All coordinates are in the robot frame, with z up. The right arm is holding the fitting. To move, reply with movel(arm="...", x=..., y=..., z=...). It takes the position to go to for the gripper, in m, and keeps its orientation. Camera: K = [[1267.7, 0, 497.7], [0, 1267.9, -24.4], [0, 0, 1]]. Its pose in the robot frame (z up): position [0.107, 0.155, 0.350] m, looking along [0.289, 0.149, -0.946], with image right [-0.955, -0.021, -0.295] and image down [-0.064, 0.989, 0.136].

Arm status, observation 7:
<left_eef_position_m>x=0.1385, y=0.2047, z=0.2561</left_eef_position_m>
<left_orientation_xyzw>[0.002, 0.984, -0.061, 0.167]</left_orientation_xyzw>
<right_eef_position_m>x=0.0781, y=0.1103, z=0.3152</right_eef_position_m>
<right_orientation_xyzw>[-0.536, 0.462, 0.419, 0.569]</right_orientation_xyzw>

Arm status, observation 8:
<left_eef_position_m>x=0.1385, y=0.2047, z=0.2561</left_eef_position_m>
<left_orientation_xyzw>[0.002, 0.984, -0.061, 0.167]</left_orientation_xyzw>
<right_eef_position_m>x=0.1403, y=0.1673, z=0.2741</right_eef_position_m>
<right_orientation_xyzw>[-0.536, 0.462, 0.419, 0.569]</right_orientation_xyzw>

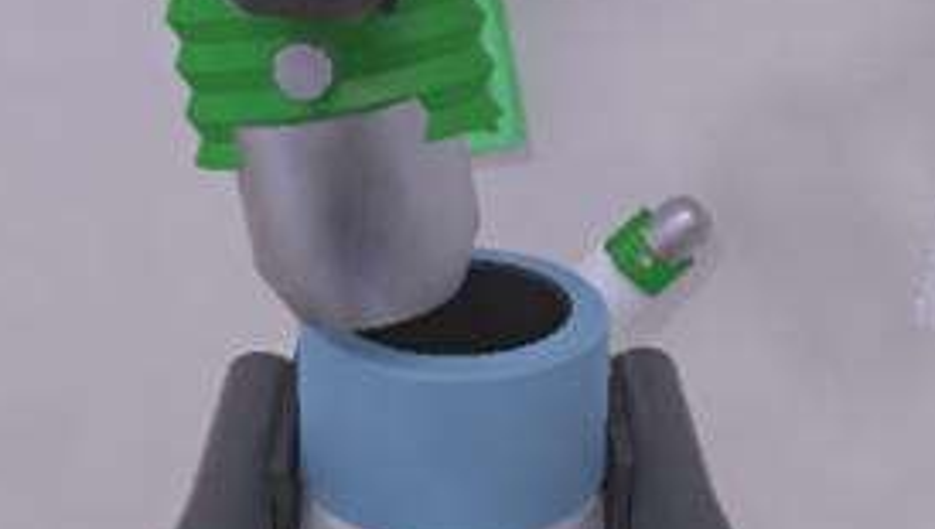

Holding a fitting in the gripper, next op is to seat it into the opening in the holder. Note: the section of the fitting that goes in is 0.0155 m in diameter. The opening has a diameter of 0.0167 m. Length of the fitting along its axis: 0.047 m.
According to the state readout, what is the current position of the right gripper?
x=0.1403, y=0.1673, z=0.2741
